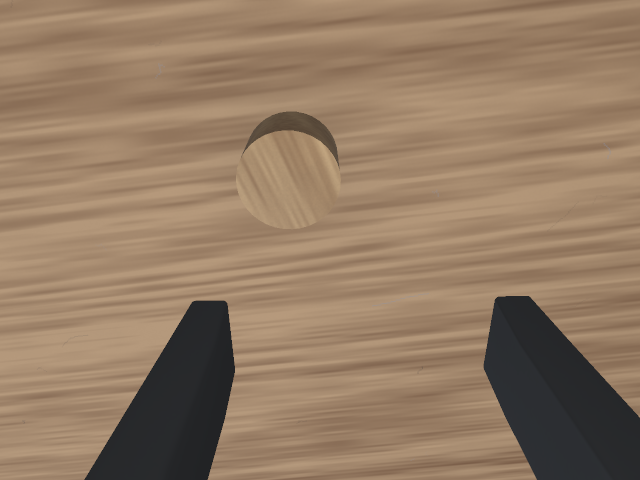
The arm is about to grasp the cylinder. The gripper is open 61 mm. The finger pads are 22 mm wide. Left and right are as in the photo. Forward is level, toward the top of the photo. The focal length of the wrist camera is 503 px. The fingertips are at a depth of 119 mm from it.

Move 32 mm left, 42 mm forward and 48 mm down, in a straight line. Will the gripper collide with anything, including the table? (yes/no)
no

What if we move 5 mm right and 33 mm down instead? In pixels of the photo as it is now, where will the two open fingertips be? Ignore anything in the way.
[265, 268] and [471, 265]

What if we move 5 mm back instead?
[233, 353] and [485, 350]

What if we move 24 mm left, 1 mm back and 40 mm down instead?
[172, 260] and [370, 257]
